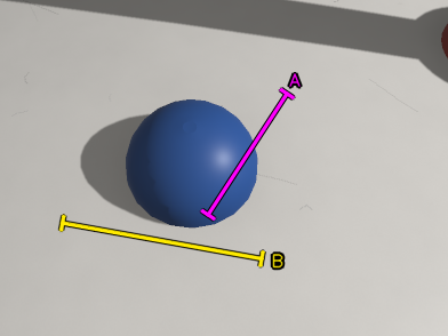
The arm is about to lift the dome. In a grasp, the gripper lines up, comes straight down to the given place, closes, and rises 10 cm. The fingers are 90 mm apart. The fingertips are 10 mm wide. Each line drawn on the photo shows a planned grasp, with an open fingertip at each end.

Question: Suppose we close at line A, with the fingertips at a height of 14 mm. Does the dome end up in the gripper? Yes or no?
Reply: No
